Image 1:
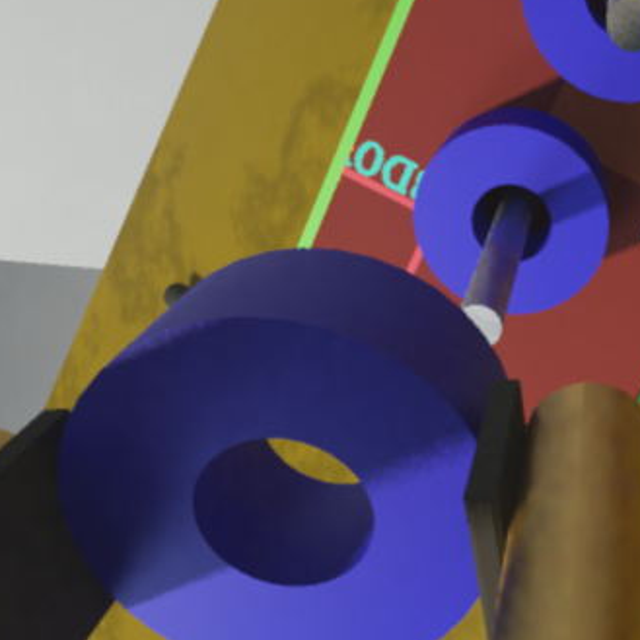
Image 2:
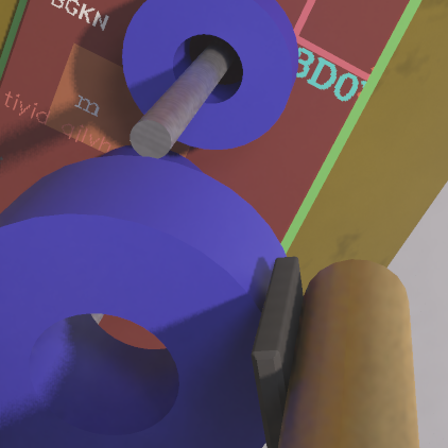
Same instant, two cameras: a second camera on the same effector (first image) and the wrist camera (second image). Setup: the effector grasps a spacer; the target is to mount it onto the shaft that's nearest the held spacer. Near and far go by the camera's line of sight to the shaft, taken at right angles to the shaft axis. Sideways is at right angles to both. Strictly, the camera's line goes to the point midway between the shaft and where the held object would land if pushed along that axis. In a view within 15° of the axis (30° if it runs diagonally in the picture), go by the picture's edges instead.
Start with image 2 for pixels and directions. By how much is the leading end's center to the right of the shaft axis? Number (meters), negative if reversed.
0.0082

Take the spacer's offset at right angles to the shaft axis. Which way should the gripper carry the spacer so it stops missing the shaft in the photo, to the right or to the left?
It should carry it to the left.

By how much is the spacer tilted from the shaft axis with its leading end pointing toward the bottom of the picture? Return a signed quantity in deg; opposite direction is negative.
0

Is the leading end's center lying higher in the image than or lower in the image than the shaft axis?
Lower

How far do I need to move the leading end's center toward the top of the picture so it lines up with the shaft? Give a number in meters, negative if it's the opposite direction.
0.0068
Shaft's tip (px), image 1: [478, 327]
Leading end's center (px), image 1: [336, 420]
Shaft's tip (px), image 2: [150, 139]
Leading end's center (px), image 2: [147, 296]
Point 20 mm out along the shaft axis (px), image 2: [114, 184]
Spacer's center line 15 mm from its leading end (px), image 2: [110, 367]
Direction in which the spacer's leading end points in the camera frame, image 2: [-0.05, -0.46, 0.89]
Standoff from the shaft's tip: 0.0397 m
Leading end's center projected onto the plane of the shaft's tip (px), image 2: [209, 180]
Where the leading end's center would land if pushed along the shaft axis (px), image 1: [411, 280]
